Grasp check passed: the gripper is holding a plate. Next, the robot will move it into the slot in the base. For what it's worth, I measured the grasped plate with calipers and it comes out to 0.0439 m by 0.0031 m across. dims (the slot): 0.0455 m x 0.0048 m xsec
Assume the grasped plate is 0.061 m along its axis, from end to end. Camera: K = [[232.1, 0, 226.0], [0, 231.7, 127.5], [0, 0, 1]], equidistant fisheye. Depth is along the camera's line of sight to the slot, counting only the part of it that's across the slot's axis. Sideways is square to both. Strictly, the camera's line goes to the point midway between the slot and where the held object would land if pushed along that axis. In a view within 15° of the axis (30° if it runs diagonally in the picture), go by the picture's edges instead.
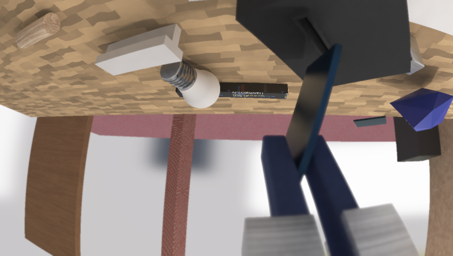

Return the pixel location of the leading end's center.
(322, 57)
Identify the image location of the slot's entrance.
(320, 44)
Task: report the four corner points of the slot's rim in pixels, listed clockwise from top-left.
(296, 20), (306, 16), (336, 62), (329, 64)
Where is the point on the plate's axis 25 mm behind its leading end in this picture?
(308, 104)
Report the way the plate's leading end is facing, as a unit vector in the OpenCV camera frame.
[0.32, -0.95, -0.03]
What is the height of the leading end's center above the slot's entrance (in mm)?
8.9 mm
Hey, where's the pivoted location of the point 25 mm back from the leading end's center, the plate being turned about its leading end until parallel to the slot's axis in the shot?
(326, 104)
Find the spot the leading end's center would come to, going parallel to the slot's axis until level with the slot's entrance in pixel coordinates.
(320, 43)
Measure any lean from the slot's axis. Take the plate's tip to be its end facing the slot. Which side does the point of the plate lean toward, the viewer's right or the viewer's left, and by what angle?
The viewer's right, 20°
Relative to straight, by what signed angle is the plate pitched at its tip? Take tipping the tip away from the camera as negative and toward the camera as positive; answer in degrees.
+8°
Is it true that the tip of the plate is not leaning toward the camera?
No
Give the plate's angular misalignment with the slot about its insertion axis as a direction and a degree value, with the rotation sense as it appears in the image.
clockwise 41 deg
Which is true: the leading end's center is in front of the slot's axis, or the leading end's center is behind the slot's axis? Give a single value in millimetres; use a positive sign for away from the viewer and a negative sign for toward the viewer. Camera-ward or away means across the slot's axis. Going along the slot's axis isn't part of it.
-0.5
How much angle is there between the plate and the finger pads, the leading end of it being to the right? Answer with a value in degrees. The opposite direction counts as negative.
19
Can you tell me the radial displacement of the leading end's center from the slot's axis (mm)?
0.5 mm
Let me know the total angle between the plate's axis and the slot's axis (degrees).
22°
